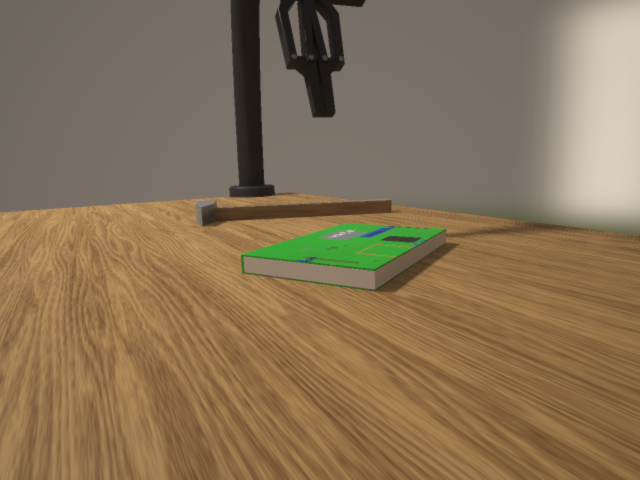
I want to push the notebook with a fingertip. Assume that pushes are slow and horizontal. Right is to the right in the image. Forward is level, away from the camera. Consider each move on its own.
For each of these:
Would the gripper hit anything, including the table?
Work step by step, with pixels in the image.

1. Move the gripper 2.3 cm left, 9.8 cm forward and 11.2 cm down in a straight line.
Path of the gripper's tip: [324, 115] to [305, 227]
Height above the table: 10.6 cm to -0.6 cm
After 14.1 cm, a finger hits the table at [297, 223].
Answer: Yes

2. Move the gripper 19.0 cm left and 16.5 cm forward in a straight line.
Path of the gripper's tip: [324, 115] to [167, 132]
Height above the table: 10.6 cm to 10.6 cm
Nothing is in the way.
Answer: No
